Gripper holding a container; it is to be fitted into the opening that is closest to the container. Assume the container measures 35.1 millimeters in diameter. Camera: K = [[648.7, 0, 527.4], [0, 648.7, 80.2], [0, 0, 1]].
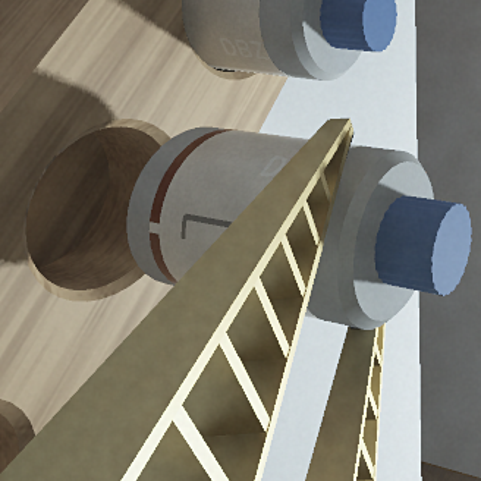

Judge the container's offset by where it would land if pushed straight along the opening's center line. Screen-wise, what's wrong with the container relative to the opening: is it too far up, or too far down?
It's too far up on the screen.
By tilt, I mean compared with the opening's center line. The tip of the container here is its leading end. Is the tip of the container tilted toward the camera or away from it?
away
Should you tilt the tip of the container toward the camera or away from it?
toward
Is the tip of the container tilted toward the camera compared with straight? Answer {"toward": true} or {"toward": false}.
{"toward": false}
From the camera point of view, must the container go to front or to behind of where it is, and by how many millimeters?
To front, 4 mm
